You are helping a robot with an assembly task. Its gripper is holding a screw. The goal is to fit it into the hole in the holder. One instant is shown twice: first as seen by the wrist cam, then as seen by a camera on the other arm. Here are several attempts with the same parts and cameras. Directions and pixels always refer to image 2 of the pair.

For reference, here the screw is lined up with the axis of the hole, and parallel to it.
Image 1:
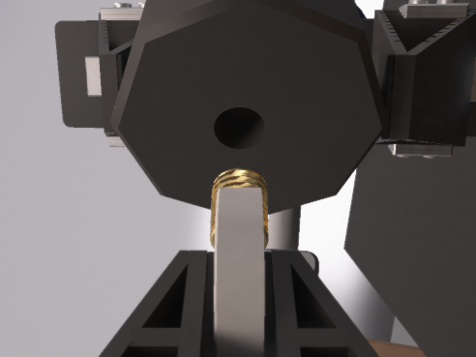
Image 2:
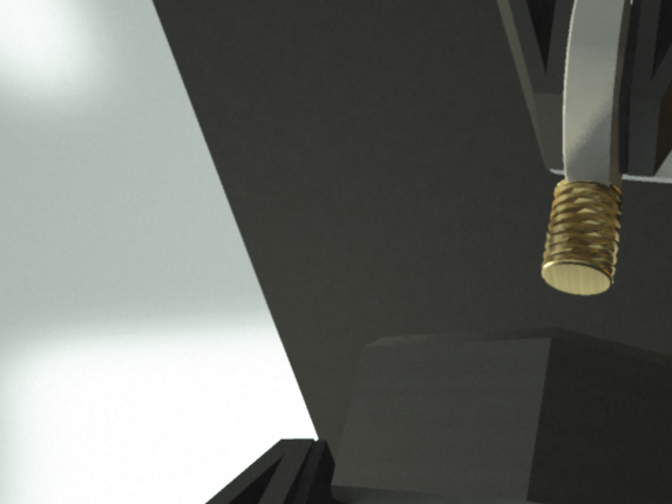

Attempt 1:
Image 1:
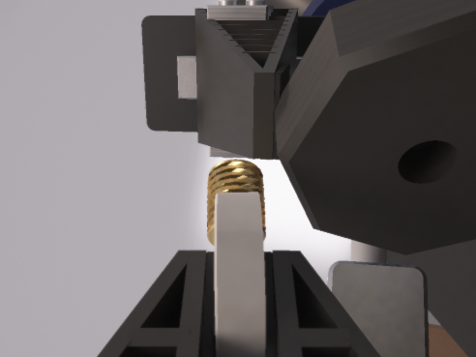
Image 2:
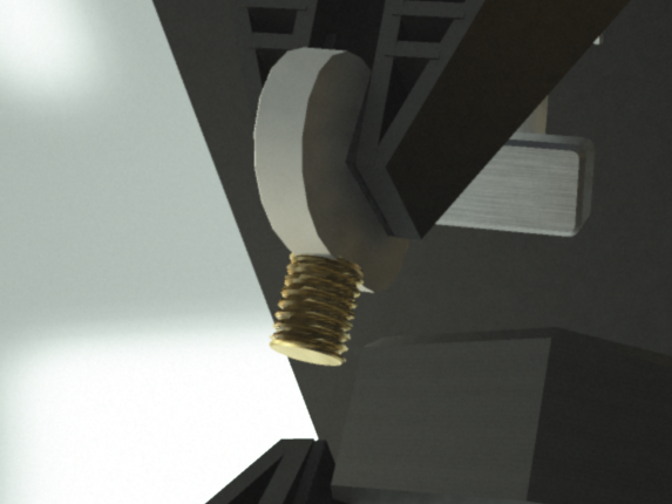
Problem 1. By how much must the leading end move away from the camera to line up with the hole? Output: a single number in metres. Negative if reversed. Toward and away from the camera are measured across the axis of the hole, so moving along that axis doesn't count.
-0.0094
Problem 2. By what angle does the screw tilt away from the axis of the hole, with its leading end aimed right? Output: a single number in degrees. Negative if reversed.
-0.1
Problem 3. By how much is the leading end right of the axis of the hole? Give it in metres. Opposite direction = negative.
-0.0328
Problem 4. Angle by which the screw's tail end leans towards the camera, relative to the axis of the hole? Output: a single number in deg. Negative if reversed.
4.4
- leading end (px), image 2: (306, 355)
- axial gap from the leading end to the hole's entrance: 0.0022 m

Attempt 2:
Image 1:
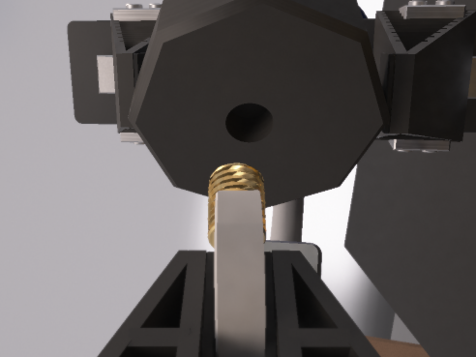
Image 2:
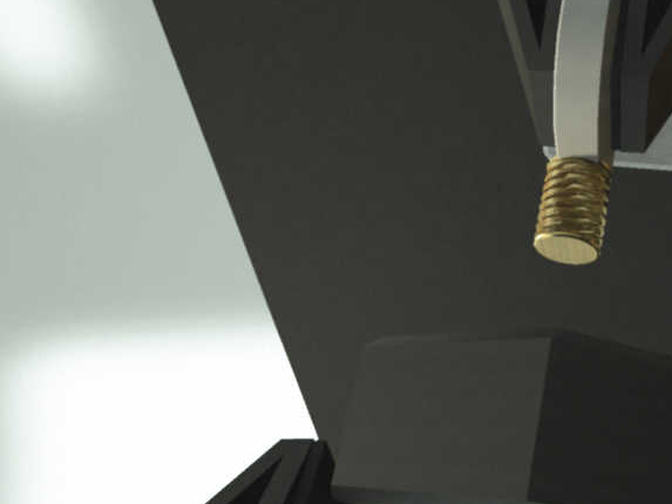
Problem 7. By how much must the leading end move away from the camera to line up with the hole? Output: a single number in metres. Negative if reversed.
-0.0055
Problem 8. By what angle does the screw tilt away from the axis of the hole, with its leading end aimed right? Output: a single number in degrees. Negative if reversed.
-0.6
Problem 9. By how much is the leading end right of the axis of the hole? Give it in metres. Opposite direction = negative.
-0.0020
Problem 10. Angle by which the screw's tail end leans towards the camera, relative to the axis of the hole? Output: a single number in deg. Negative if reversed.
3.6
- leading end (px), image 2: (566, 250)
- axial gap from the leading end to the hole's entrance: 0.0244 m

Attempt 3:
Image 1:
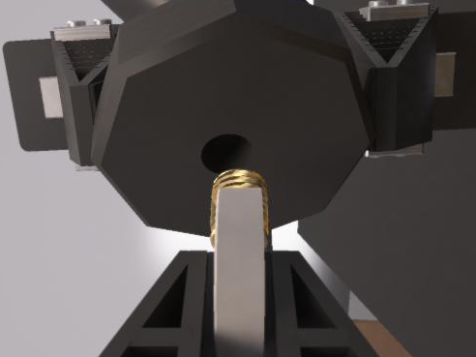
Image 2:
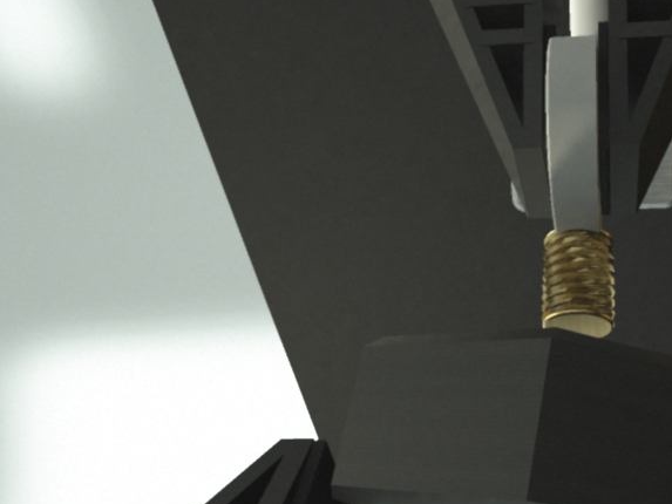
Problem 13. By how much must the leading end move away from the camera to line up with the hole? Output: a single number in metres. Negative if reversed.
-0.0017
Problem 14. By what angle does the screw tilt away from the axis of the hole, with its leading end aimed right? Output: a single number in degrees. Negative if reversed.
7.2
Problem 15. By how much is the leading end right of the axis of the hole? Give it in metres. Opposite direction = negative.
0.0011
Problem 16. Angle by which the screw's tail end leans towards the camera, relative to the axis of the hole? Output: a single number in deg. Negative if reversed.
-1.9
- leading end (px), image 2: (578, 328)
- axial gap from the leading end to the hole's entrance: 0.0113 m

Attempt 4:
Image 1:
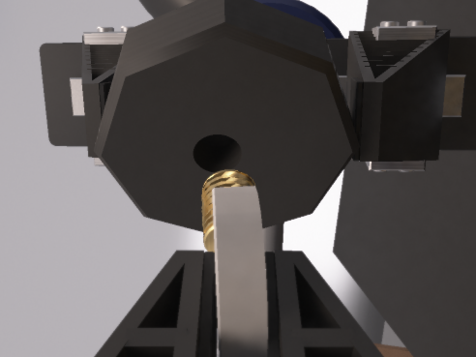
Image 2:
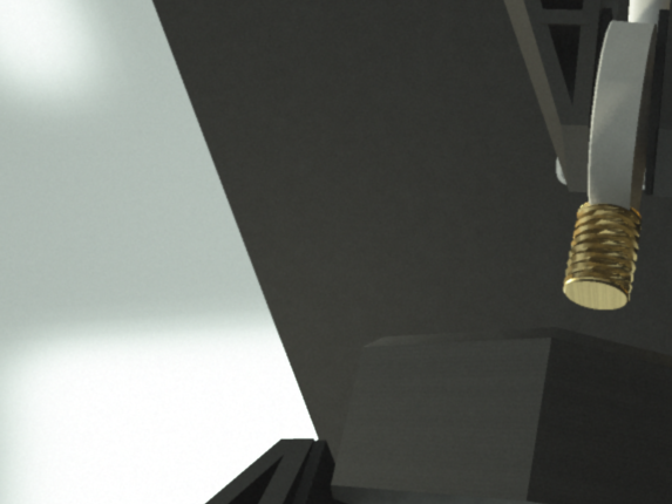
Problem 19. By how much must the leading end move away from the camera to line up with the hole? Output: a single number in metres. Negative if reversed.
-0.0064
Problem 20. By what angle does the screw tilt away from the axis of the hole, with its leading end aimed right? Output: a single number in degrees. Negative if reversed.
-2.2
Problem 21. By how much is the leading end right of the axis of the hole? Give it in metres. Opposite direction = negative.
0.0030
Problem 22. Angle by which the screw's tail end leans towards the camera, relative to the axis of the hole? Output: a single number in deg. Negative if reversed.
-0.4
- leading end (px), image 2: (595, 296)
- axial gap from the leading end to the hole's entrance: 0.0184 m

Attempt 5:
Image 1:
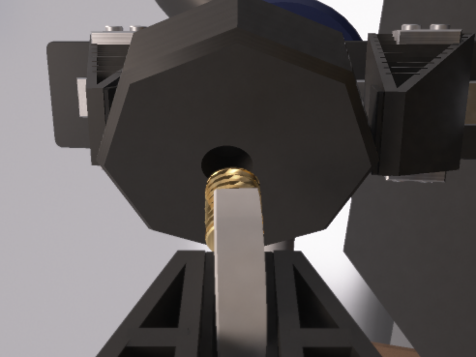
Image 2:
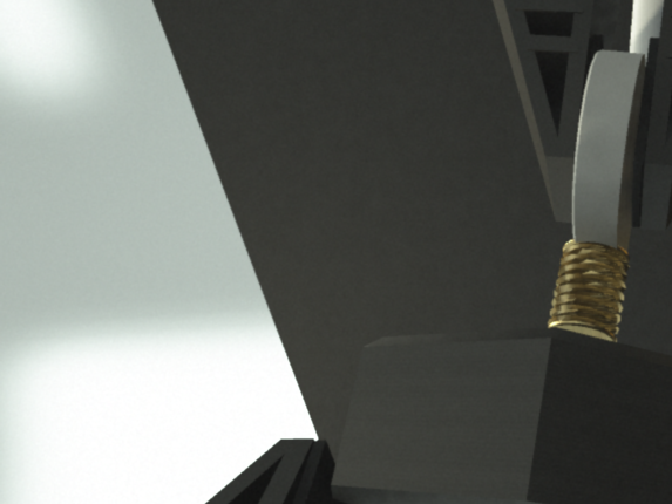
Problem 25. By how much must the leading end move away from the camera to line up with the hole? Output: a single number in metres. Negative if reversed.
-0.0045
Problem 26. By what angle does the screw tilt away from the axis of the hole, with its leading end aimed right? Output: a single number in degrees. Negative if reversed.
-2.3
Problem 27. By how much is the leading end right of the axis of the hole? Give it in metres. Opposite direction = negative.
0.0017
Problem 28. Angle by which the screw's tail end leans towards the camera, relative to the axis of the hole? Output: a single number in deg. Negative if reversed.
1.0
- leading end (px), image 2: (581, 338)
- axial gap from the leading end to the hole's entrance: 0.0110 m
